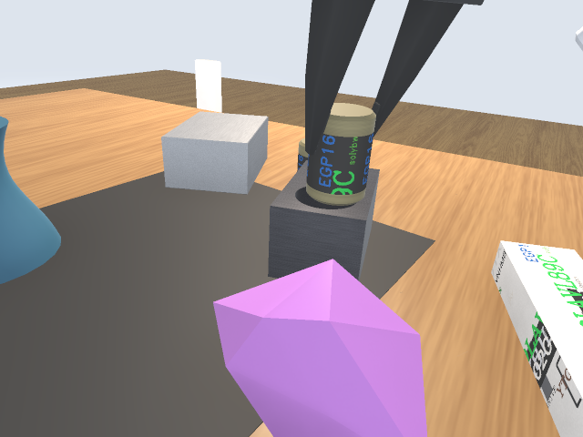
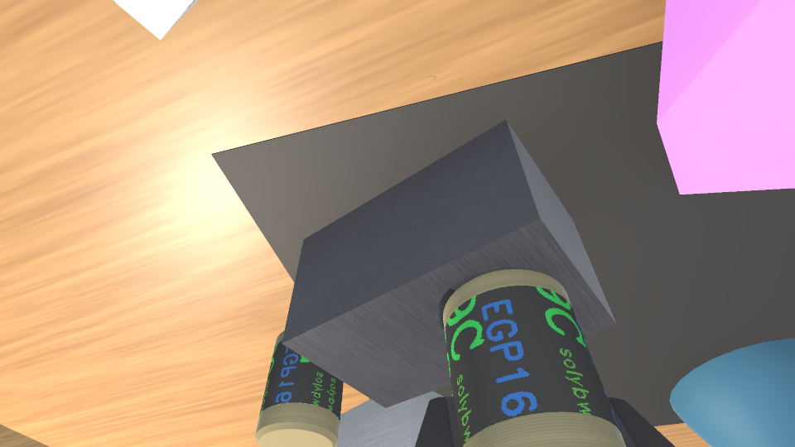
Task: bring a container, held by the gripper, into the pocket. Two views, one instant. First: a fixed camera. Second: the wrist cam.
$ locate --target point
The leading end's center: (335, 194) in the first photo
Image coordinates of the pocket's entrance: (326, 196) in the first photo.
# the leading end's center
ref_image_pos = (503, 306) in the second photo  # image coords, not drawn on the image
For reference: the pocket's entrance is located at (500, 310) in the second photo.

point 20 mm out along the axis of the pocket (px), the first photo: (329, 165)
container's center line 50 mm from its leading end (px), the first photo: (343, 110)
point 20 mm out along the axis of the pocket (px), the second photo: (512, 371)
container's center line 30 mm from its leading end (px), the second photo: (528, 406)
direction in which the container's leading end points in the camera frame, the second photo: [-0.03, -0.65, 0.76]
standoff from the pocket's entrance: 3.6 mm
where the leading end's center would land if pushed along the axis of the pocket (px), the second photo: (501, 296)
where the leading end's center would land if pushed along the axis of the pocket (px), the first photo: (334, 199)

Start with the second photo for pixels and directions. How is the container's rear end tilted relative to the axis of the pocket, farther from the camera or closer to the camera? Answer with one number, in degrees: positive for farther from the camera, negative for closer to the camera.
-1

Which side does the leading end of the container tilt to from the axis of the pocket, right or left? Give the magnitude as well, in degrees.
left, 1°

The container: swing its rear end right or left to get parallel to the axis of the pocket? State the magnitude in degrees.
left, 1°

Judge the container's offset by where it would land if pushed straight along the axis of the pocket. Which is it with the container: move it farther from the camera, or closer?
Move it farther from the camera, 6.5 mm.

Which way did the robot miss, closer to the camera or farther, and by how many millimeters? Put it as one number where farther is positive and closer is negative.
-6.5 mm
